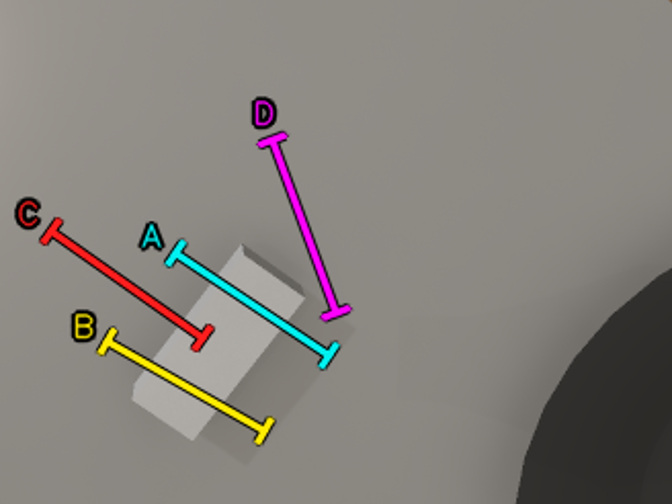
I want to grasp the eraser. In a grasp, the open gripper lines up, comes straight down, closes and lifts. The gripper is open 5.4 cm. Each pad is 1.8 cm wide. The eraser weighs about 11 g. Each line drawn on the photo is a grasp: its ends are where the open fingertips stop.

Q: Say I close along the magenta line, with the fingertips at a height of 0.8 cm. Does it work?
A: No
